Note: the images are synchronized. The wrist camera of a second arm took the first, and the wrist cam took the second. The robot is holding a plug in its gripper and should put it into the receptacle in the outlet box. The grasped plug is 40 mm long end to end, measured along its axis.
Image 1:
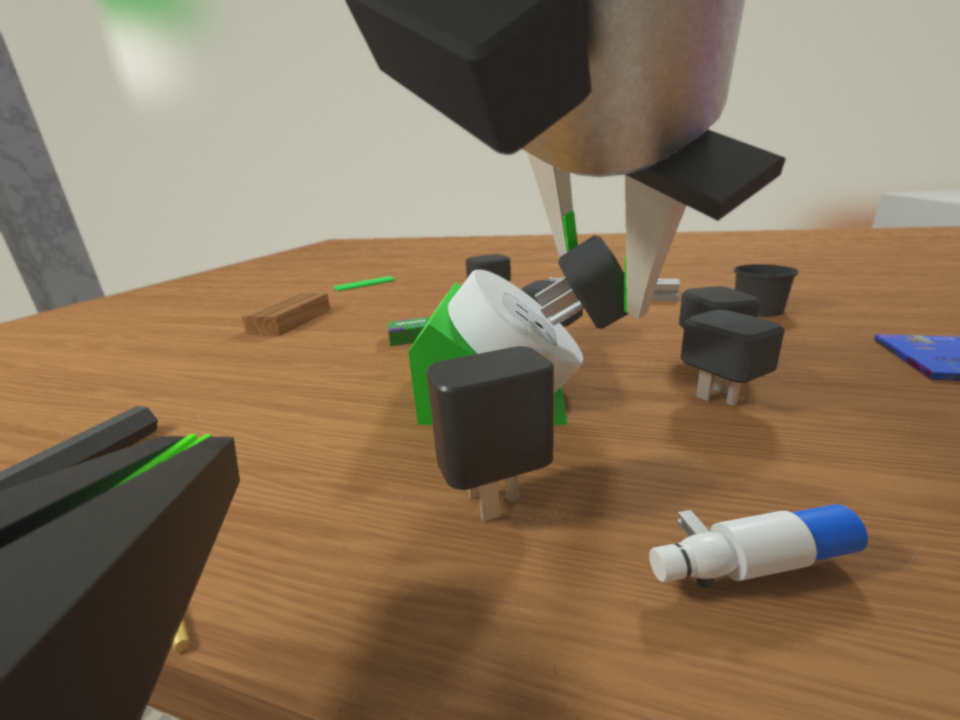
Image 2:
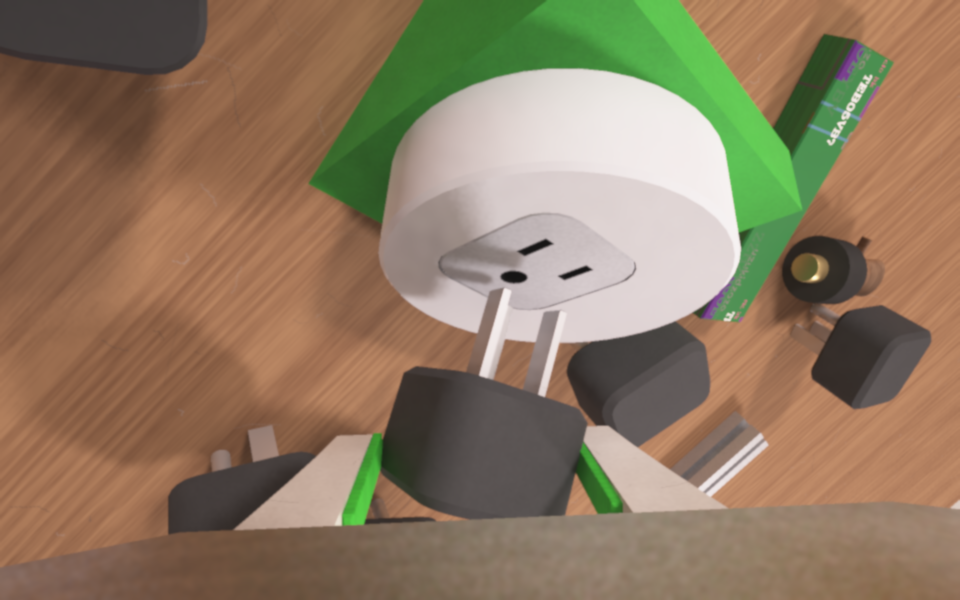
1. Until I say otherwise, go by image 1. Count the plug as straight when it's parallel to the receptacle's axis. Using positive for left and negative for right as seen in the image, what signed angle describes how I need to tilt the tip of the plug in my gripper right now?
-18.3°
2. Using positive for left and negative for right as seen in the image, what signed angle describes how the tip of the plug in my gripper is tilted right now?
18.3°
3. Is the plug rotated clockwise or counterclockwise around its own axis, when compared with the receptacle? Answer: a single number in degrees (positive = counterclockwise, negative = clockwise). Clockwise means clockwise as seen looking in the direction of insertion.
17.4
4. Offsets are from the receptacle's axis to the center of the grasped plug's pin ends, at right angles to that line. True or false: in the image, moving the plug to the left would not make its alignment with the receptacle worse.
True
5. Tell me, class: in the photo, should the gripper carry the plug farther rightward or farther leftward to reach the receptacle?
It should carry it farther leftward.
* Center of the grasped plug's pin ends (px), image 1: (545, 314)
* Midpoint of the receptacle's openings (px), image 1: (530, 318)
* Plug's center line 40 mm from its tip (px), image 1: (619, 269)
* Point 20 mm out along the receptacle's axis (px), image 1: (556, 287)
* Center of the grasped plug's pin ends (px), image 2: (516, 301)
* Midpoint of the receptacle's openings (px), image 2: (535, 268)
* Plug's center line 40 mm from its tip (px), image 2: (459, 501)
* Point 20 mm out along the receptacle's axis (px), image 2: (533, 361)
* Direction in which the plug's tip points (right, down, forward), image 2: [0.28, -0.94, 0.20]
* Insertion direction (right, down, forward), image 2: [0.06, -0.89, 0.45]
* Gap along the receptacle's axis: 6.4 mm
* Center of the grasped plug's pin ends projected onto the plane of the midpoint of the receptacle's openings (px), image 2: (517, 274)
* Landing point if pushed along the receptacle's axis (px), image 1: (537, 323)
